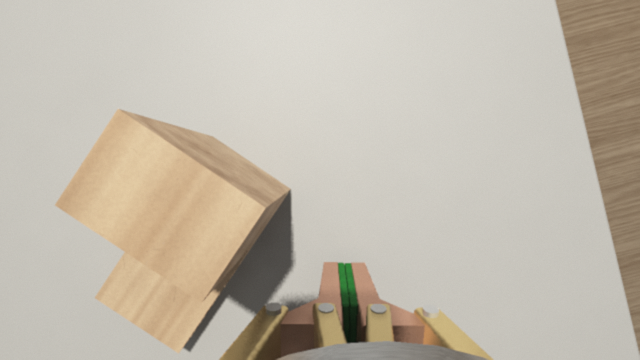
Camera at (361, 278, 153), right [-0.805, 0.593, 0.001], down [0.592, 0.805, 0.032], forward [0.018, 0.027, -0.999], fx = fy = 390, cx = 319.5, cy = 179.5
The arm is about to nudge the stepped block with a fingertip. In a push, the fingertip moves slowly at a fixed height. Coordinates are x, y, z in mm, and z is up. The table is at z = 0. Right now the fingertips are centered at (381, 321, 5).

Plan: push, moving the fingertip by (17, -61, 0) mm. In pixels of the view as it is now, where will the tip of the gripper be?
(212, 187)

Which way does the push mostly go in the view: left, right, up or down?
left

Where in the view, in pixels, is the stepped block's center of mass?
(199, 216)

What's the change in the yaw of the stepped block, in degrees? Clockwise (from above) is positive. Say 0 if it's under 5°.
-19

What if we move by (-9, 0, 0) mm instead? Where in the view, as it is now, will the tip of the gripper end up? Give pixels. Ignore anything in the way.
(361, 274)

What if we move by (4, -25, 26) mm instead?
(291, 258)

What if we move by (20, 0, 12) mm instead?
(300, 331)
